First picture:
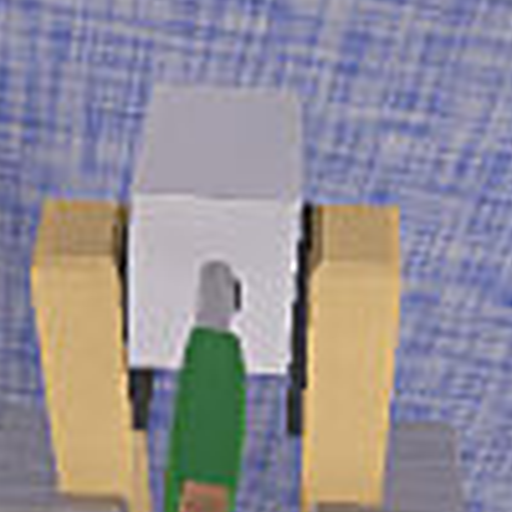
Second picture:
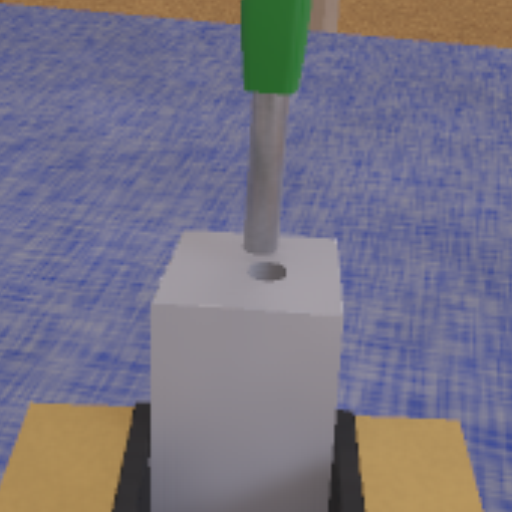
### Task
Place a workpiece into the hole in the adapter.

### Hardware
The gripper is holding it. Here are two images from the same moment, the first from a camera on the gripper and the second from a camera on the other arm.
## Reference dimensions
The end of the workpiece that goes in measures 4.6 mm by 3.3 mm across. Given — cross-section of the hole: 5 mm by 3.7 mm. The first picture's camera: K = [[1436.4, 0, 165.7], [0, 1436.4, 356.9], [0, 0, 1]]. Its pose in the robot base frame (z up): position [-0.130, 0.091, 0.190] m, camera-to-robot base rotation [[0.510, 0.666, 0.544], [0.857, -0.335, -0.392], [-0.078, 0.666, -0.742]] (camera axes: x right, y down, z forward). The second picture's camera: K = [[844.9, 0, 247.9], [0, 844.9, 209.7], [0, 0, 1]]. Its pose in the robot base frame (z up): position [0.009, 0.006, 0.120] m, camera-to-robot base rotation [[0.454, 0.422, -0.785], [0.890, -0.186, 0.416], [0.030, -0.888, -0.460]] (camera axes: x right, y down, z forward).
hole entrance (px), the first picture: (223, 296)
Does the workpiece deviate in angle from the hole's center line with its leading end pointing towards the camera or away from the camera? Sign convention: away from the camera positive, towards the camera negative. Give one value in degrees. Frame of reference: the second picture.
-3
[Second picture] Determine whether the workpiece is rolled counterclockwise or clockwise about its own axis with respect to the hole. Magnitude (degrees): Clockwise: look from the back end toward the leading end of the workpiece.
Can't tell exactly from this view: probably between 17° clockwise and 13° counterclockwise. A closer look or another angle would help.
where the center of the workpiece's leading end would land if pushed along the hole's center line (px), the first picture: (216, 273)
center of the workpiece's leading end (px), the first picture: (215, 280)
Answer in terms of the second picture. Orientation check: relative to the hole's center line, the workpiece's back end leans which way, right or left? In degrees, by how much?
1° right
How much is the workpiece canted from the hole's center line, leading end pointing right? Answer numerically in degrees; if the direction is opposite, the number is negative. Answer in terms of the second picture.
-1
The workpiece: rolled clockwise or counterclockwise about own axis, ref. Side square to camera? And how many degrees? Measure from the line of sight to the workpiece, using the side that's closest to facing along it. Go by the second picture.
Can't tell exactly from this view: probably between 32° clockwise and 2° clockwise. I'd look again from closer, or from another side.
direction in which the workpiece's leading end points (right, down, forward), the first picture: [0.06, -0.49, 0.87]
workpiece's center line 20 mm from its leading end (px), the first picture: (209, 380)
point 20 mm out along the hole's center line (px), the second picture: (277, 63)
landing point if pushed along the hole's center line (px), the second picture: (260, 261)
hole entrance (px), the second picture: (267, 271)
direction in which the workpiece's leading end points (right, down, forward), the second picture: [-0.06, 0.96, 0.26]
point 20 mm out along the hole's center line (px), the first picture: (213, 405)
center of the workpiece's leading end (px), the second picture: (260, 248)
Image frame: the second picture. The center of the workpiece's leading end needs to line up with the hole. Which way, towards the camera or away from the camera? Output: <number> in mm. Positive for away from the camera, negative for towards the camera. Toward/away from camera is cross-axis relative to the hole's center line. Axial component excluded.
-3
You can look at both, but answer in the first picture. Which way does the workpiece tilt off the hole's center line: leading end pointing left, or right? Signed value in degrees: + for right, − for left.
-1
